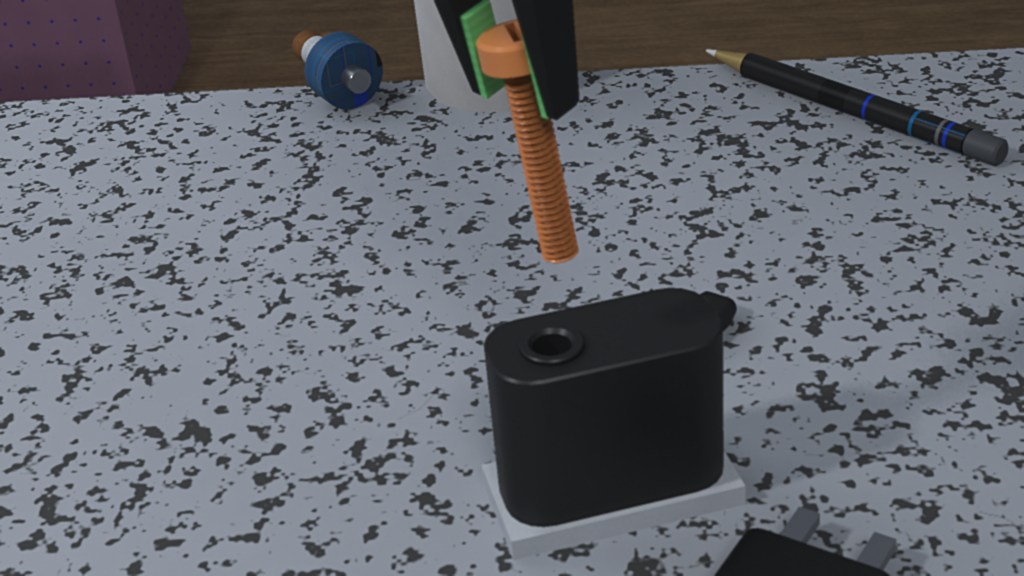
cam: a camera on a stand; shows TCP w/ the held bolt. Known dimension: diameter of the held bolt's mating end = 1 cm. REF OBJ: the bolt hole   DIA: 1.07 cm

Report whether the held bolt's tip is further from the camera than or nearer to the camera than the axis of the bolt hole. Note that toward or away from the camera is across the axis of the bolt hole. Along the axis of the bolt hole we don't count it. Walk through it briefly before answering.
Bottom at x=560, y=254, bolt hole at x=551, y=341
Gap along the axis ≈ 28.3 mm
Pushed straight in, it lands at x=567, y=342
Its miss has a component of 2.3 px nearer to the camera
Scale that way ≈ 2.17 px/mm
Offset = 2.3 / 2.17 = 1.1 mm
So: nearer
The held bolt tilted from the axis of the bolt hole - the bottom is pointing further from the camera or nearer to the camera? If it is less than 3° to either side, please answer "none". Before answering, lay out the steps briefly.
Bottom at x=560, y=254
50 mm back along its center line: x=523, y=78
If it were straight, that would be at x=548, y=81
The difference has a component of 6.2 px further from the camera
At about 1.85 px/mm, that's 6.2 / 1.85 = 3.4 mm
Its top leans asin(3.4 / 50) = 4° that way, so its bottom points nearer to the camera
So: nearer
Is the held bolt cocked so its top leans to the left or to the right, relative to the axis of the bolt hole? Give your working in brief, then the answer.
Bottom at x=560, y=254
50 mm back along its center line: x=523, y=78
If it were straight, that would be at x=548, y=81
The difference has a component of 24.6 px to the left
At about 4.11 px/mm, that's 24.6 / 4.11 = 6.0 mm
Its top leans asin(6.0 / 50) = 7° that way, so its bottom points to the right
So: left
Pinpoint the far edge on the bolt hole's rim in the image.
x=550, y=330
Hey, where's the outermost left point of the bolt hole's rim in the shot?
x=531, y=343
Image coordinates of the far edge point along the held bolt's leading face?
x=560, y=245
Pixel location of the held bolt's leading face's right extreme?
x=578, y=251
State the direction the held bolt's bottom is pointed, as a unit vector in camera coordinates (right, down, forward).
[0.20, 0.85, 0.49]
